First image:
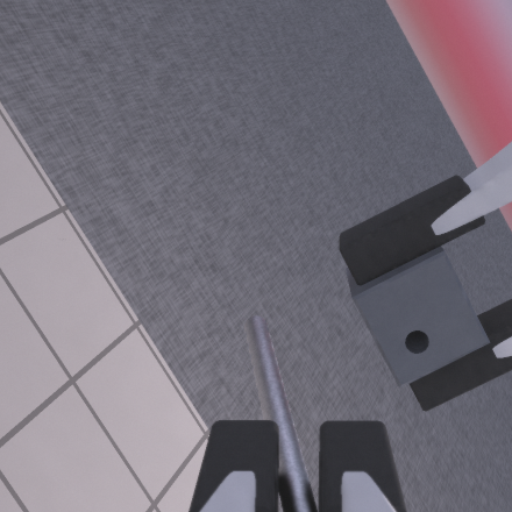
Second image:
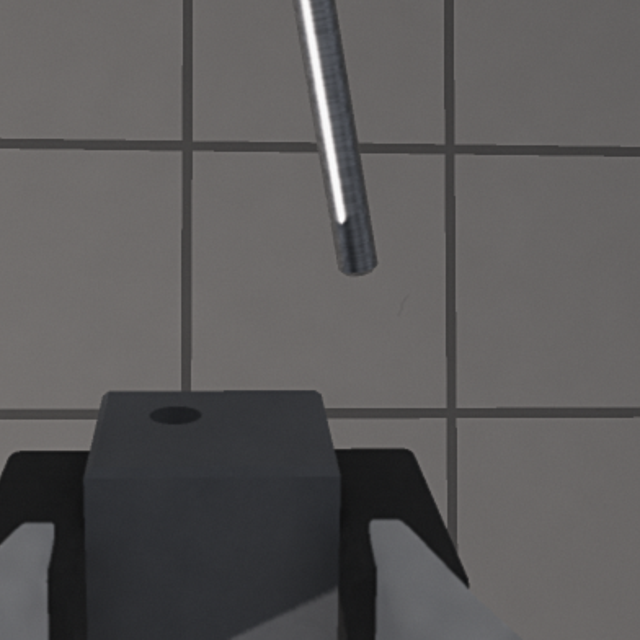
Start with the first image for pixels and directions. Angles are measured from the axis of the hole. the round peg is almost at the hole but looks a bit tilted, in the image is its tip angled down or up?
its tip is angled up.
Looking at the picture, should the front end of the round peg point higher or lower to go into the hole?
lower
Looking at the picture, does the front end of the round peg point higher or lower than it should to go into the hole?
higher
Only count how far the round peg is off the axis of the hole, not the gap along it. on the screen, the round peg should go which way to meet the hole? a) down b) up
a
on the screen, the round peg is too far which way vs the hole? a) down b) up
b
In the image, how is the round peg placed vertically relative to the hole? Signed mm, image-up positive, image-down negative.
+5.6 mm
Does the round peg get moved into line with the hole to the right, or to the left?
right
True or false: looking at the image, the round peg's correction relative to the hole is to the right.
True
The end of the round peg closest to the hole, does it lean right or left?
It leans left.
